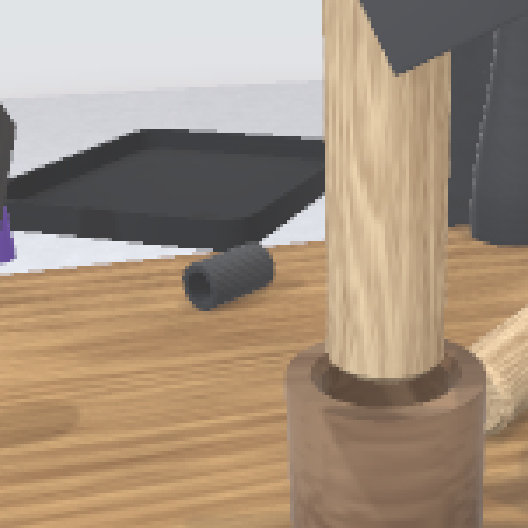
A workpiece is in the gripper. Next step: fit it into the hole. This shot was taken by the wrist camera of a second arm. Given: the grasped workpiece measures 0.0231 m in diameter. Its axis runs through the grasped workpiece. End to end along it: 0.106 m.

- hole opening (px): (385, 371)
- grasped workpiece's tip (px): (385, 360)
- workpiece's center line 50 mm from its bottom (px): (386, 113)
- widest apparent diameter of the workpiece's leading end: 95 px
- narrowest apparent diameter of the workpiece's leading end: 41 px
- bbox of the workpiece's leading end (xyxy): [338, 341, 433, 382]
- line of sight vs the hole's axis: 64°
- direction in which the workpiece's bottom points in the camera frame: [0.00, 0.94, 0.33]
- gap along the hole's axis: 3 mm
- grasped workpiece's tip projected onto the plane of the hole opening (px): (385, 373)
